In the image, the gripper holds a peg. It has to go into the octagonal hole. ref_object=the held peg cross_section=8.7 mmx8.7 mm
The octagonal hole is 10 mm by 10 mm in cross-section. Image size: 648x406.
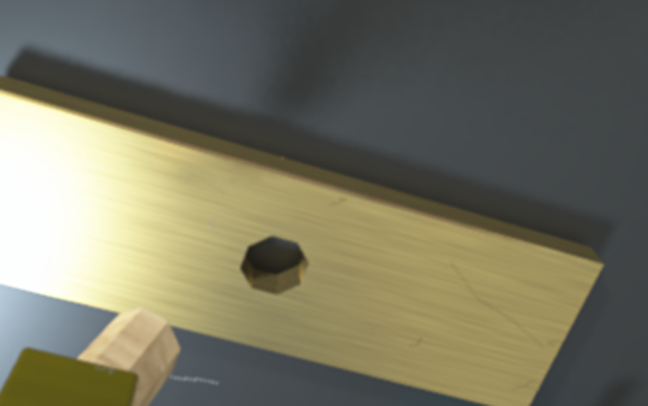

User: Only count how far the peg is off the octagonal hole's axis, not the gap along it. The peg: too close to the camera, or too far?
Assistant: Too close
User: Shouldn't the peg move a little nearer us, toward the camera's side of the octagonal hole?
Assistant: No
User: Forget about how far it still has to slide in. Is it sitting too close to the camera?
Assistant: Yes
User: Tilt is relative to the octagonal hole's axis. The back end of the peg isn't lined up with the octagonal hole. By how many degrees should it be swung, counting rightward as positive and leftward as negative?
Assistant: +19.8°
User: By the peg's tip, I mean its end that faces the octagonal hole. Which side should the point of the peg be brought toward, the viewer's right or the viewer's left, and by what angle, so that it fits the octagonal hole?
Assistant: The viewer's left, 19.8°
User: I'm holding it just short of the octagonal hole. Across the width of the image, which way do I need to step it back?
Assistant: To the right.
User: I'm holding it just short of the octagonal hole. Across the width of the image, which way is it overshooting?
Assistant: To the left.
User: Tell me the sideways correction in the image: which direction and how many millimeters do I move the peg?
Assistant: Right, 16.0 mm
